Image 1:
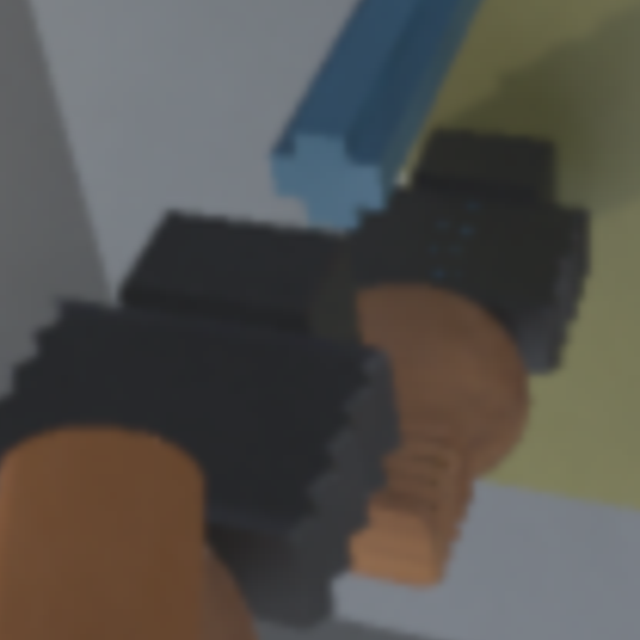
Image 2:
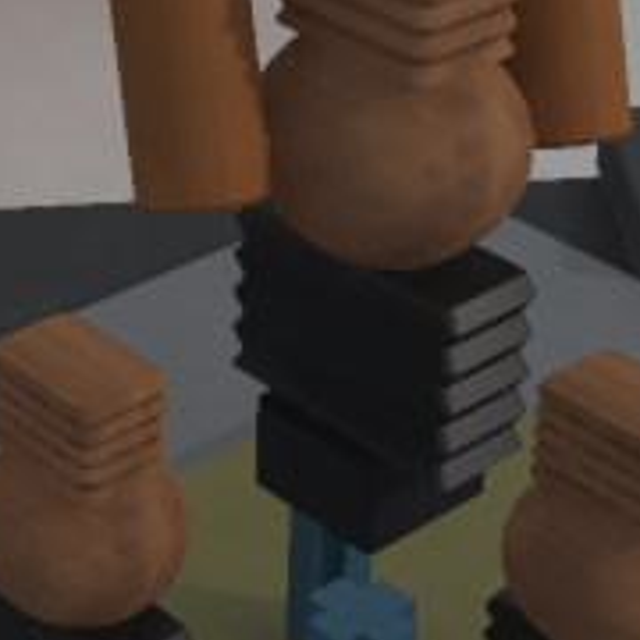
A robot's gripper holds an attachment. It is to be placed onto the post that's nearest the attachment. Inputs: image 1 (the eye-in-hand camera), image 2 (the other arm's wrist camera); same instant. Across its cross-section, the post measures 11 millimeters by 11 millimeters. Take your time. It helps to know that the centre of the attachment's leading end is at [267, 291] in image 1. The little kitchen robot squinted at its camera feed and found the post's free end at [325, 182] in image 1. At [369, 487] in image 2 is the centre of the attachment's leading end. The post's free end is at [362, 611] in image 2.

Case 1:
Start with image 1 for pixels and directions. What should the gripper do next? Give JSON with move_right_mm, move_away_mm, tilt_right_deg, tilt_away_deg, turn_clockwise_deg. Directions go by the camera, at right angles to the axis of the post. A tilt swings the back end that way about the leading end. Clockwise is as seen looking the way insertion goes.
{"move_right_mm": 0.0, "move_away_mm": 0.0, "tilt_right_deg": 0, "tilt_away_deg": 0, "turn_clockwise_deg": 0}

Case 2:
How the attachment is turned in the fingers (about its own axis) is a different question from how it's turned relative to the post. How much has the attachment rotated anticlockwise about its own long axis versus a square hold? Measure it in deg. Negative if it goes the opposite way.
20
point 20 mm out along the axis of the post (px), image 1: [250, 325]
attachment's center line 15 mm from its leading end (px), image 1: [202, 414]
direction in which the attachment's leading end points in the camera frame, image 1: [0.36, -0.63, 0.69]
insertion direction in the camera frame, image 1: [0.36, -0.63, 0.69]
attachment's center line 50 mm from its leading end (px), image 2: [393, 34]
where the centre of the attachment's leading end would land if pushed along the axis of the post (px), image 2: [362, 611]
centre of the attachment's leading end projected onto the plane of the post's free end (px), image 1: [325, 181]
